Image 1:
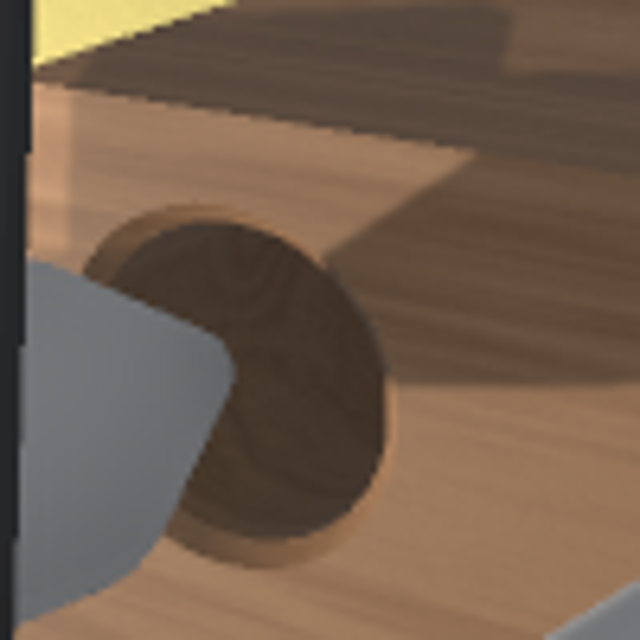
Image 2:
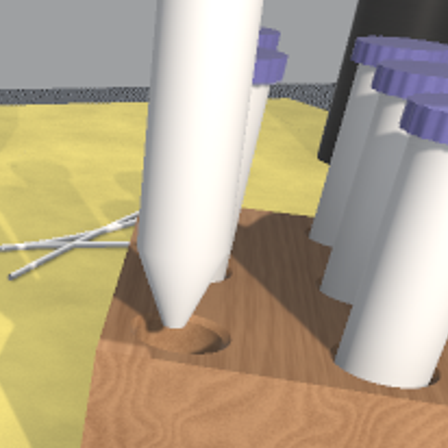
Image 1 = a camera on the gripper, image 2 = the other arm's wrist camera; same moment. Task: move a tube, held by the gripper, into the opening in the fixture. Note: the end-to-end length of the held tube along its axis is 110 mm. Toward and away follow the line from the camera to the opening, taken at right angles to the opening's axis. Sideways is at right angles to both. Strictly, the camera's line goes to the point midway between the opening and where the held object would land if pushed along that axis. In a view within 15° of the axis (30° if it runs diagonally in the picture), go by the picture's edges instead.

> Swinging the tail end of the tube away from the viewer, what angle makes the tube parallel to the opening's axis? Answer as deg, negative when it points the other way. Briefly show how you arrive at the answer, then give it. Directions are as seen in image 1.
If it were straight, the tube would be seen about 39° from end-on
It's seen about 34° from end-on
Its tail end leans 39 - 34 = 5° toward the viewer, so its tip points away from the viewer
=> 5
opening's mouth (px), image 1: (221, 387)
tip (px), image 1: (196, 368)
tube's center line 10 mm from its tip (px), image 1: (114, 396)
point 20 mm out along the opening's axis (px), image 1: (41, 470)
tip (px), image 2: (174, 324)
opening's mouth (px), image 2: (180, 331)
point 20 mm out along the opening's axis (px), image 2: (195, 258)
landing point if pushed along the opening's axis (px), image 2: (172, 331)
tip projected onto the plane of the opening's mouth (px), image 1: (213, 360)
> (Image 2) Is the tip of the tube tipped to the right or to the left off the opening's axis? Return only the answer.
right
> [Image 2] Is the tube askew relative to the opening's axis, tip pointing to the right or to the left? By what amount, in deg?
5° right
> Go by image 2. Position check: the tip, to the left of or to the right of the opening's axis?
left
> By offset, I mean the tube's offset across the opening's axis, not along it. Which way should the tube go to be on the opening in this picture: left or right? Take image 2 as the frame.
right
